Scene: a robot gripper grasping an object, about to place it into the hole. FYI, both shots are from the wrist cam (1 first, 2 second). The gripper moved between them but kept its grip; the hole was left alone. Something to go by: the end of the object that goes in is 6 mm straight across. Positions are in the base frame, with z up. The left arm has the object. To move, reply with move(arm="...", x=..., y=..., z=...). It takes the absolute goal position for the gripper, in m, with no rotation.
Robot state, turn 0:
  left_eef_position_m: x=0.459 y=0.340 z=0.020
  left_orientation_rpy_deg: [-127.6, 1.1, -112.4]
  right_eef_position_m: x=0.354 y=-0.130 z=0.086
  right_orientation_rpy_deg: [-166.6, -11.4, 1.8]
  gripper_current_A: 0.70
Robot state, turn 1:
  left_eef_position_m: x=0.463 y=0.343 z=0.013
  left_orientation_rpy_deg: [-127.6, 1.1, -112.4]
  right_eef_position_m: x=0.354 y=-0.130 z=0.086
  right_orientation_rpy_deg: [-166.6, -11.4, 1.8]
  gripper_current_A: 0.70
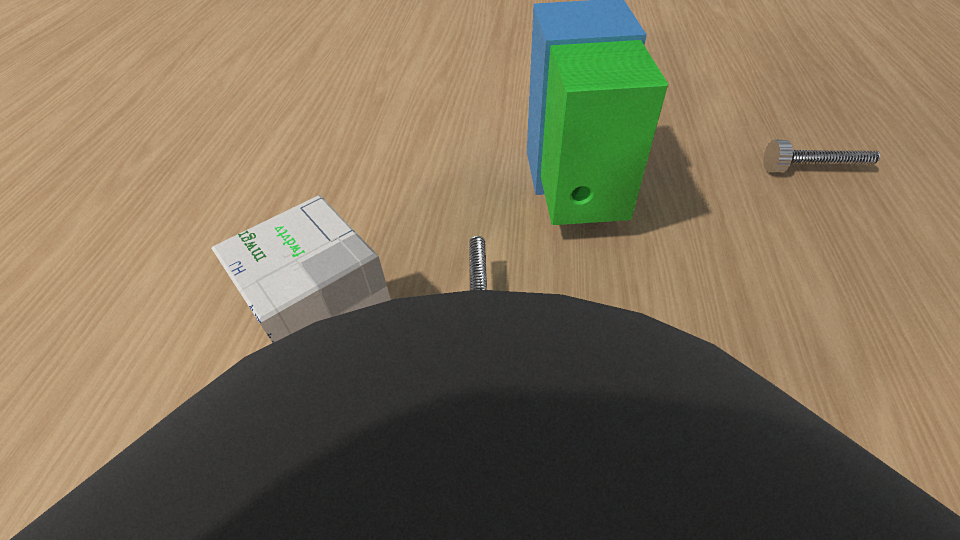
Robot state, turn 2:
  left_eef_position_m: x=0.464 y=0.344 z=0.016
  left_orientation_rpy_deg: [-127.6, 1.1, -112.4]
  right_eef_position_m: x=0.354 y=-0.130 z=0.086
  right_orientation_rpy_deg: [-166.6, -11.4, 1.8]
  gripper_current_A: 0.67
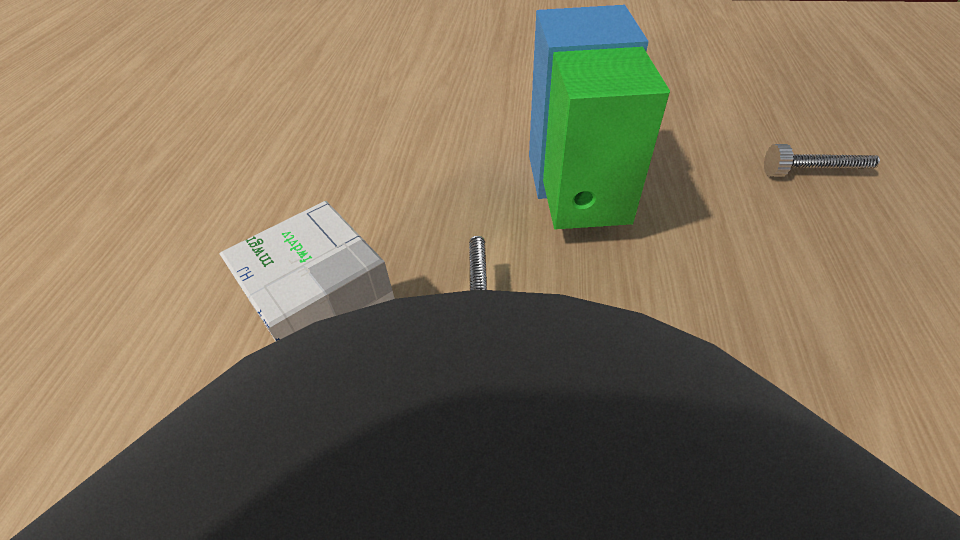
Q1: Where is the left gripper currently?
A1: x=0.464 y=0.344 z=0.016
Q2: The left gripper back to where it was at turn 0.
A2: move(arm="left", x=0.459, y=0.340, z=0.020)
